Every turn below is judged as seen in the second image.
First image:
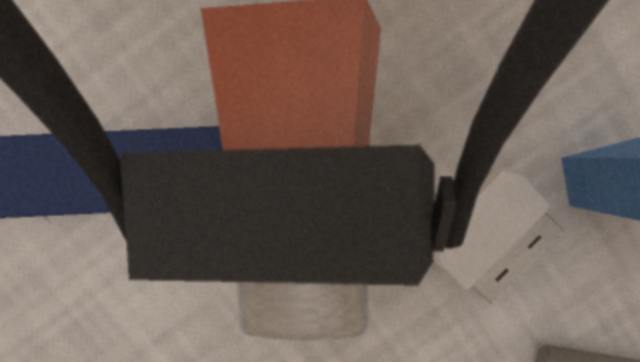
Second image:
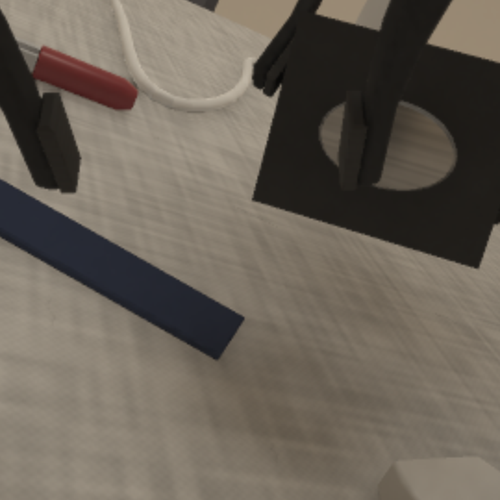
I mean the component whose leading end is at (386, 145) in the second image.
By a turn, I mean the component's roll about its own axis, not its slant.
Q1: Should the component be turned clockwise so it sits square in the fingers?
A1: yes
